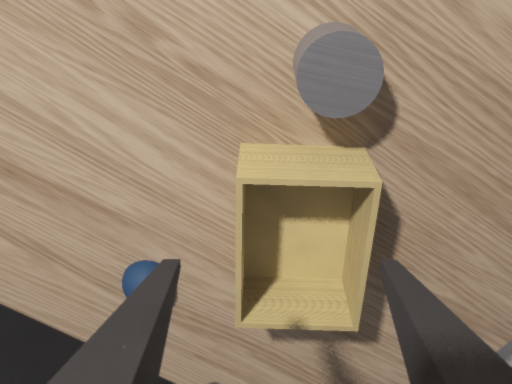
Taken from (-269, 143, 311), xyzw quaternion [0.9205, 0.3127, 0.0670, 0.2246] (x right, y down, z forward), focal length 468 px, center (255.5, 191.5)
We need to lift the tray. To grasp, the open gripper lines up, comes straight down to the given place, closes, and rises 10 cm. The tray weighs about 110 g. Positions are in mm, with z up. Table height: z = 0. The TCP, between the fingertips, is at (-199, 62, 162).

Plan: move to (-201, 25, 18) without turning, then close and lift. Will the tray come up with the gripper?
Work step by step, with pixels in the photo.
Open fingertips: (182, 173) and (294, 173)
Their height above the table: 18 mm
Way in: clear.
The fingers overlap it by 39 mm from their tips.
Width at the pads: 3 mm
Once gripped, the pads press on it head-on.
Weight: about 110 g
Center of mass: (298, 232), 61 mm horizontally from the middle of where it's gripped
The pads can hold that.
Answer: Yes.
